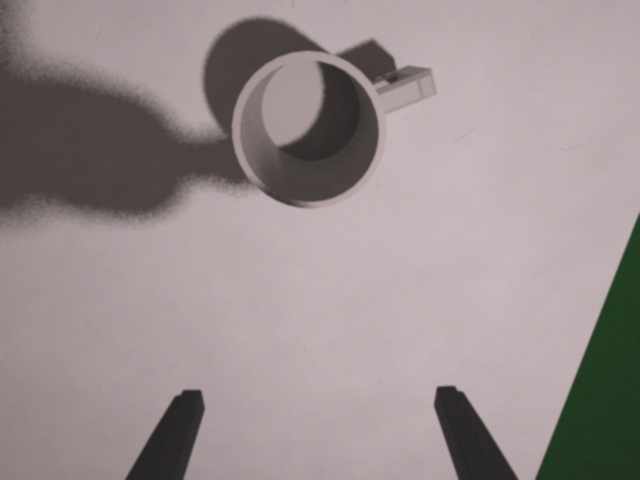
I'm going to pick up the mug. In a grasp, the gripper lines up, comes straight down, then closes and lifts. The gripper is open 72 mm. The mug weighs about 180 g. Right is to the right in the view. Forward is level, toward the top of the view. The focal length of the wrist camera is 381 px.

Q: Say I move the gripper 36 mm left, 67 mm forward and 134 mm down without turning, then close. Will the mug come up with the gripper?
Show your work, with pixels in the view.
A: Open fingertips: (184, 113) and (316, 112)
Their height above the table: 43 mm
Way in: clear.
The fingers overlap it by 41 mm from their tips.
Width at the pads: 4 mm
Once gripped, the pads press on it head-on.
Weight: about 180 g
Center of mass: (321, 116), 39 mm horizontally from the middle of where it's gripped
The pads can hold that.
Answer: Yes.

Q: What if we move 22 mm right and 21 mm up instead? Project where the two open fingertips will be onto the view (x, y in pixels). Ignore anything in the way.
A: (266, 462) and (539, 458)

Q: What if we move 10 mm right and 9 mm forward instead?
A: (233, 376) and (471, 373)

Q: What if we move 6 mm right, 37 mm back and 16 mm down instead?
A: (242, 433) and (425, 430)

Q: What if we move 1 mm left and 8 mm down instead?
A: (208, 378) and (425, 375)
